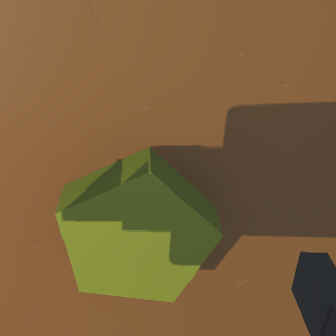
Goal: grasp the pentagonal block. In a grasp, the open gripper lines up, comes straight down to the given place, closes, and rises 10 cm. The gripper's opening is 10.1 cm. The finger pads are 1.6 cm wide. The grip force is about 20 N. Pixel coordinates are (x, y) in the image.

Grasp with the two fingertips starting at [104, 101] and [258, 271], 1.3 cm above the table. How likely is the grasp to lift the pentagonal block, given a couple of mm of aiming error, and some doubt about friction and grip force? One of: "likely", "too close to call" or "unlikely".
likely
